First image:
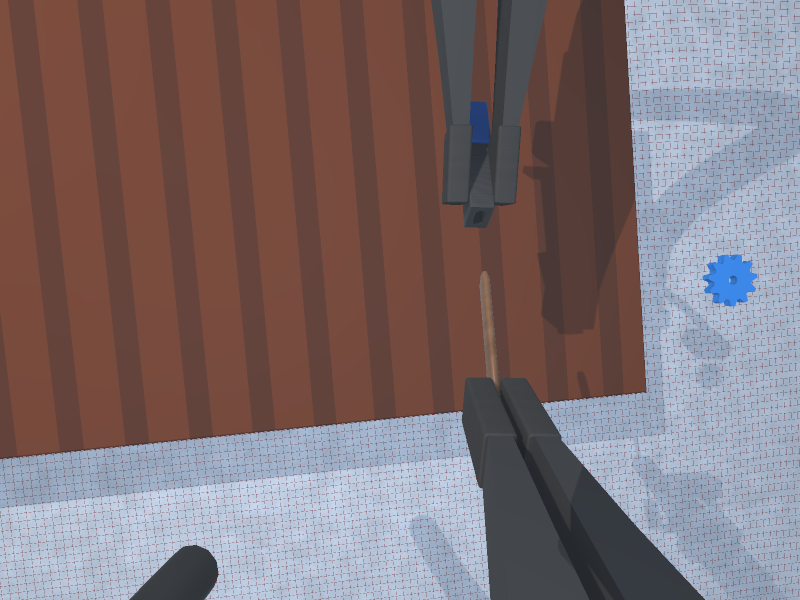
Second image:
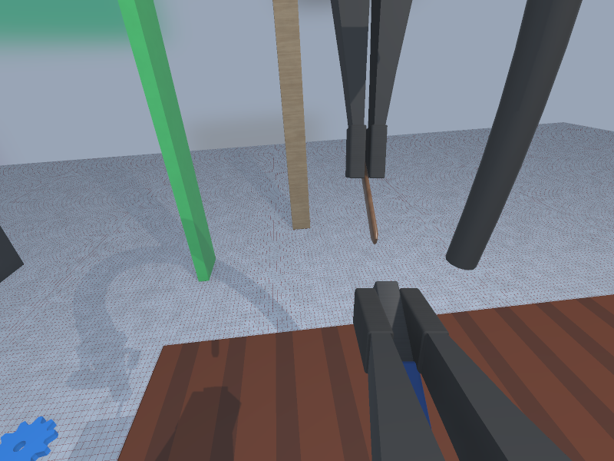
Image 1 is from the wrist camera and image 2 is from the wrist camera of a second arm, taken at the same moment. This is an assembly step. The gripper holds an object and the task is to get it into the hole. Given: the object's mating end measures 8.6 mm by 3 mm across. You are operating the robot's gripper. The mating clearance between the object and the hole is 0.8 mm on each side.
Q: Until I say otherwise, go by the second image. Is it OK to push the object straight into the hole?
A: Yes. It's lined up and straight, so push it straight in.
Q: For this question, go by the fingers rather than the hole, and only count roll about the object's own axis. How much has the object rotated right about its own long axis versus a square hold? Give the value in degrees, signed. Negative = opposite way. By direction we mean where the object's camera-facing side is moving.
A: 0
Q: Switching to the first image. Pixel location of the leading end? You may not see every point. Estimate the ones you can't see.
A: (483, 273)
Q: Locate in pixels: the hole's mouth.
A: (478, 217)
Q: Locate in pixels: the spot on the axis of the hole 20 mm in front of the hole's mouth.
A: (482, 256)
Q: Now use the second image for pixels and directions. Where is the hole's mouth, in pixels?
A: (383, 288)
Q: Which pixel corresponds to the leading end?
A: (375, 241)
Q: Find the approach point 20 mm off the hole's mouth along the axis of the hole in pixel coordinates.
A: (377, 254)
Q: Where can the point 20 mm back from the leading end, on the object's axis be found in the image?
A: (370, 213)
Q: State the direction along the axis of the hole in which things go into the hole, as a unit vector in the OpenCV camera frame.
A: [0.00, 0.81, -0.59]
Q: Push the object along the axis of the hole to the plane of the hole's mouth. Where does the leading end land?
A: (383, 288)
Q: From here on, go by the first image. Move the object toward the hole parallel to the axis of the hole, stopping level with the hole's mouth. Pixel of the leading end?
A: (478, 217)
